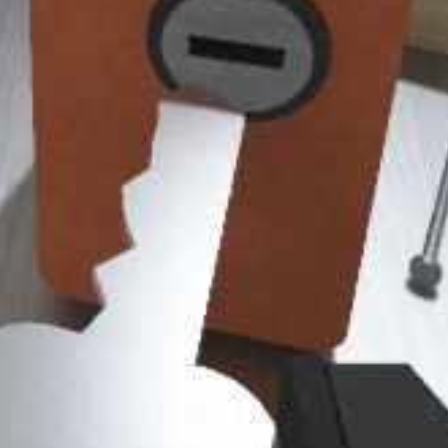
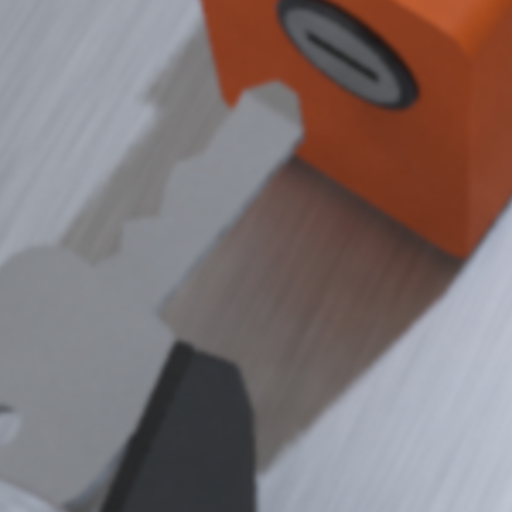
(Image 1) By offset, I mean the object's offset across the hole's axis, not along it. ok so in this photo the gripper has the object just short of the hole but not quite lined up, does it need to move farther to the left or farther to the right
farther to the right
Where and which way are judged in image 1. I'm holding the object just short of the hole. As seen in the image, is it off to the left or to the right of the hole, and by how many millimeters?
To the left, 2.5 mm
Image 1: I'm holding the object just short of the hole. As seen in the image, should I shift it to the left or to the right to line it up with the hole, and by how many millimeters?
To the right, 2.5 mm
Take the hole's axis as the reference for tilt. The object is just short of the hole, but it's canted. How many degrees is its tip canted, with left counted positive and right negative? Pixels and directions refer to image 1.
-3°
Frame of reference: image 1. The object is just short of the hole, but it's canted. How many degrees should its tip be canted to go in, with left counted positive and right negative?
+3°
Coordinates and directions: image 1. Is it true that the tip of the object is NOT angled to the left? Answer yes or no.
yes
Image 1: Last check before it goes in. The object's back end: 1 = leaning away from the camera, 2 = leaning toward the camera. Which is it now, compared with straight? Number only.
1
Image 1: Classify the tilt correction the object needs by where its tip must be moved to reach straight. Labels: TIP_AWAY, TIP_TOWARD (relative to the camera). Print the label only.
TIP_AWAY
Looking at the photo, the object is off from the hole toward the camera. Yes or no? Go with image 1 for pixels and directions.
No
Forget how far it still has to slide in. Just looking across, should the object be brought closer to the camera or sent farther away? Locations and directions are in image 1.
closer
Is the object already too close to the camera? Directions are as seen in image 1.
No
